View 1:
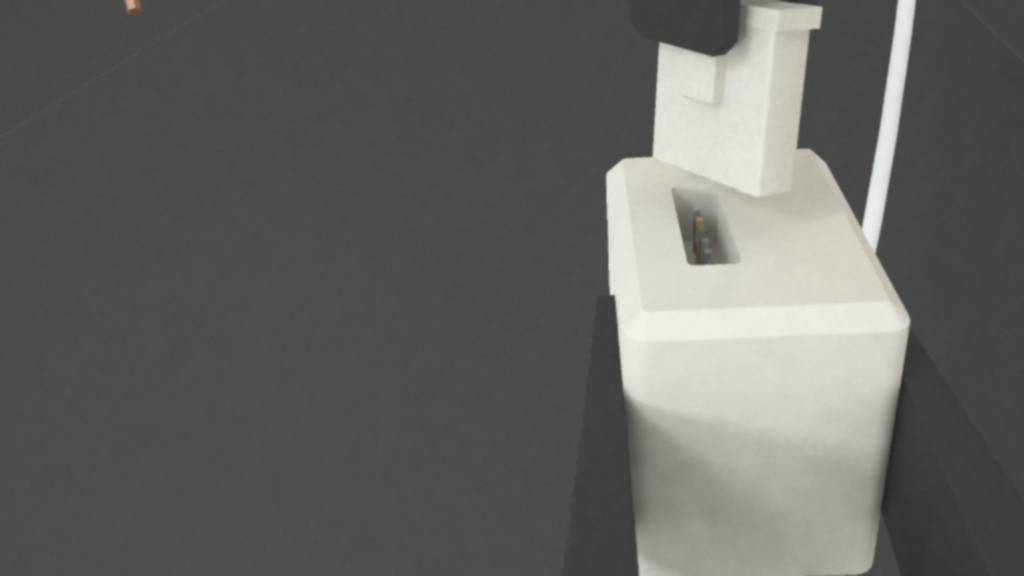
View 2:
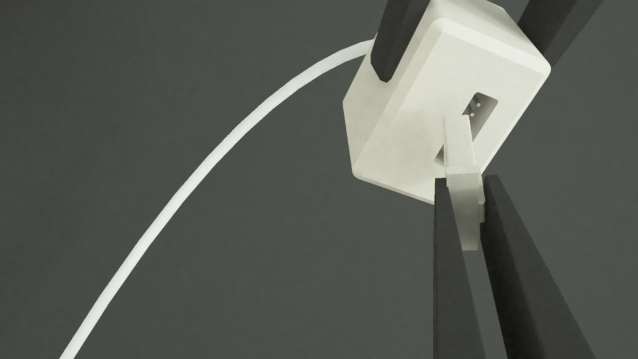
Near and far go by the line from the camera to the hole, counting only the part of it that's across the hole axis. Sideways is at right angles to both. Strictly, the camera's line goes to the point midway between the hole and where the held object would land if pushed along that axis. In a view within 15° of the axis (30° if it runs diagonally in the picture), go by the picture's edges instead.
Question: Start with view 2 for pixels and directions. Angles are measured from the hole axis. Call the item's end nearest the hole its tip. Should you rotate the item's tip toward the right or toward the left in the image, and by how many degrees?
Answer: Toward the left, 10°
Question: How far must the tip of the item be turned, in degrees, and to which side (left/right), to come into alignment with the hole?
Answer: 10 degrees, left
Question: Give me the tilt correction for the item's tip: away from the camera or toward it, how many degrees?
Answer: Away from the camera, 3°
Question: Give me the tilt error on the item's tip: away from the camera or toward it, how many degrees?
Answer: Toward the camera, 3°
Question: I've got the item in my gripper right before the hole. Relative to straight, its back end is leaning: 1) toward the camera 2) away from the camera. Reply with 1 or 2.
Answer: 2
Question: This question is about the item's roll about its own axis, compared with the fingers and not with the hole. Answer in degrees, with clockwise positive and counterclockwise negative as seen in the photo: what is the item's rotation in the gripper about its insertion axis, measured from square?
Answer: -3°
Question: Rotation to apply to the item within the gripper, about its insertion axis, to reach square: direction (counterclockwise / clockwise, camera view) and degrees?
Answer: clockwise, 3°
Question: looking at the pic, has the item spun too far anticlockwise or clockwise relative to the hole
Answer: anticlockwise
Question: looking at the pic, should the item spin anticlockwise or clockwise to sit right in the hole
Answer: clockwise
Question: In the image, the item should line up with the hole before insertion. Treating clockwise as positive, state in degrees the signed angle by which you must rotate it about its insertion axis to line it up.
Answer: +32°
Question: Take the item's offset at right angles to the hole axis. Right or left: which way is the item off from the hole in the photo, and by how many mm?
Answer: Left, 3.0 mm
